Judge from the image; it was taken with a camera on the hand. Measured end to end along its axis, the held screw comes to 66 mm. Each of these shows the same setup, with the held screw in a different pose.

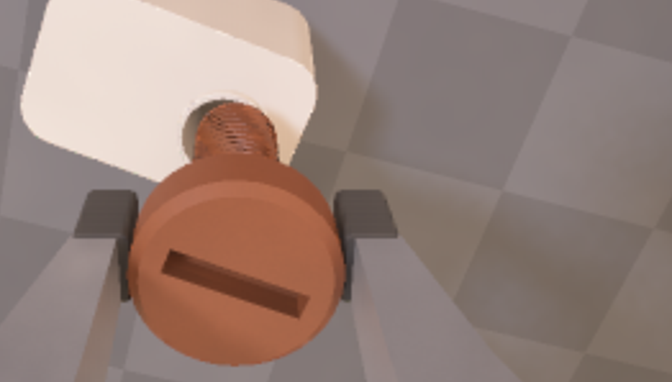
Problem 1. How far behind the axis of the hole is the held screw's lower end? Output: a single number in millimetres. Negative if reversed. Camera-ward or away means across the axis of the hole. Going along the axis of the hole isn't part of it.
-3.1
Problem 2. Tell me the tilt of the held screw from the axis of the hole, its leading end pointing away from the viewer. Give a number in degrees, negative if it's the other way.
1
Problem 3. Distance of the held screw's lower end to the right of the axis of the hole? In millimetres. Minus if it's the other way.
3.1
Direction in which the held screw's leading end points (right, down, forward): [0.00, -0.46, 0.89]

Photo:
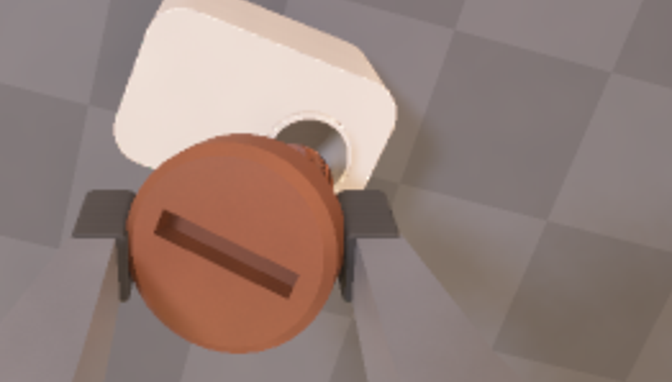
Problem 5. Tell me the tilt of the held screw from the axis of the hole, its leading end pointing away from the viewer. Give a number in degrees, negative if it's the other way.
12
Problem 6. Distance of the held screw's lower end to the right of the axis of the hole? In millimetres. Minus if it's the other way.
-4.8
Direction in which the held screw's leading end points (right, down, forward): [0.24, -0.22, 0.95]

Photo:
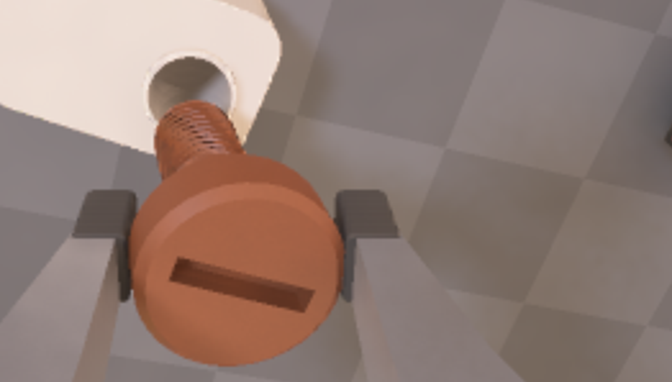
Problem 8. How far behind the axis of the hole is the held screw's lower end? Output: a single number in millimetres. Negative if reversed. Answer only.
5.7
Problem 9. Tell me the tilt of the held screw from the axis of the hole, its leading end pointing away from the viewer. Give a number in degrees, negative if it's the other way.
-1
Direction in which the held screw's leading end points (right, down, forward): [-0.17, -0.47, 0.87]
